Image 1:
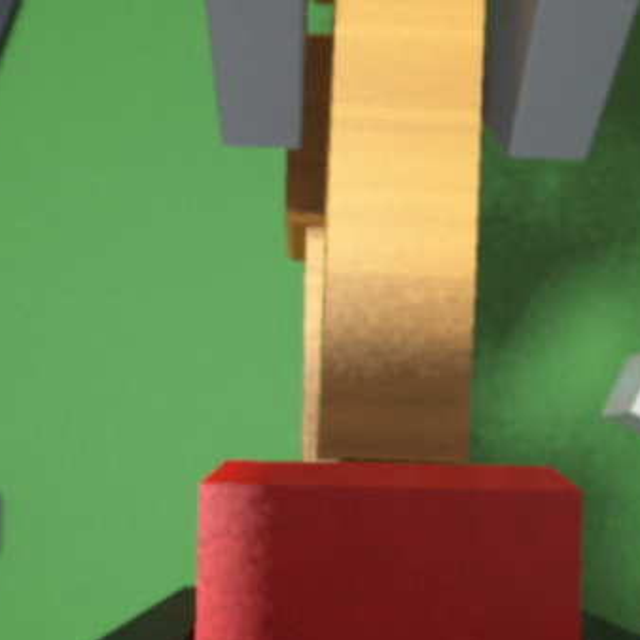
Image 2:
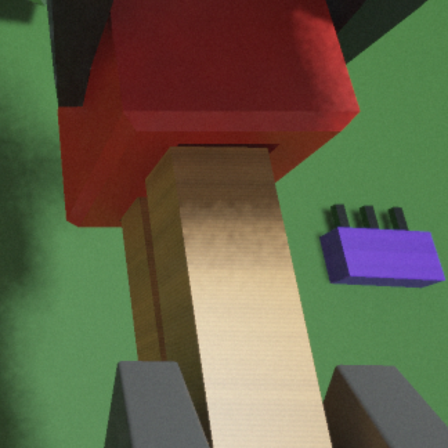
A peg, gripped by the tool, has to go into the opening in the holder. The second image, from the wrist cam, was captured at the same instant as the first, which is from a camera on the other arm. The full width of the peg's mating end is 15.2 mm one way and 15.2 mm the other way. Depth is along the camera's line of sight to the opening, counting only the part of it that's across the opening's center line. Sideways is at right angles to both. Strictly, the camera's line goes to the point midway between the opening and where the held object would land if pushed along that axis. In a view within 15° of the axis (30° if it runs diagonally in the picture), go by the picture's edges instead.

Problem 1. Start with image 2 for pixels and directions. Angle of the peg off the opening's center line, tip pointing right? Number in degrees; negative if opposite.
1
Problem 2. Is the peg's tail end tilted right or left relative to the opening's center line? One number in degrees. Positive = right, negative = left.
-1
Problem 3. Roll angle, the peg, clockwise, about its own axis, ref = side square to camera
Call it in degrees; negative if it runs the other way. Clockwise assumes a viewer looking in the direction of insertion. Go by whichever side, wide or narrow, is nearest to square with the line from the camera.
22
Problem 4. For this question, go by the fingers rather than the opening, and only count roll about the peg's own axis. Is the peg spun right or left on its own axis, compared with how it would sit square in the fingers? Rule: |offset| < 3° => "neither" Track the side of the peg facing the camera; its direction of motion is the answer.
neither
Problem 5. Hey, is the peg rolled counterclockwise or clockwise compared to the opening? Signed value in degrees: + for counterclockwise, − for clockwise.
0
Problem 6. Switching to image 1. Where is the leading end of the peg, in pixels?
[385, 460]
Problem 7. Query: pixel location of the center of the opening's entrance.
[371, 463]
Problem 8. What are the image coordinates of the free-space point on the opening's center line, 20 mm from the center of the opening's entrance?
[374, 285]
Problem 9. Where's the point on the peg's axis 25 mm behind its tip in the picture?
[393, 239]
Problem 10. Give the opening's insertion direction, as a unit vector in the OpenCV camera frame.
[-0.02, 1.00, -0.01]
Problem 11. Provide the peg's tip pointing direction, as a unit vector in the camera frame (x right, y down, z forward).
[-0.04, 1.00, -0.02]
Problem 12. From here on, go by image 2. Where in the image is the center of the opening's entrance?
[211, 162]
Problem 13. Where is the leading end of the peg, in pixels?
[202, 164]
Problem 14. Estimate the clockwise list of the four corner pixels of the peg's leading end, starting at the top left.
[170, 146], [267, 147], [230, 181], [145, 179]
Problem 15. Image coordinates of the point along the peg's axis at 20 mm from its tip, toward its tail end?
[222, 286]
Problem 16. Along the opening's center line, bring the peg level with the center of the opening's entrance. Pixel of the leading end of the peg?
[202, 163]
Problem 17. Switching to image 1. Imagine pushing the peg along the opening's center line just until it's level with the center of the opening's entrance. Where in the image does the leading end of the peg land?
[385, 463]
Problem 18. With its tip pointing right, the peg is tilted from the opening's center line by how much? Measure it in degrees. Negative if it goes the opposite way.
-1
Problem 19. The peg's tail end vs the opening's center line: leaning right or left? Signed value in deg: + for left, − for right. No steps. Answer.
-1
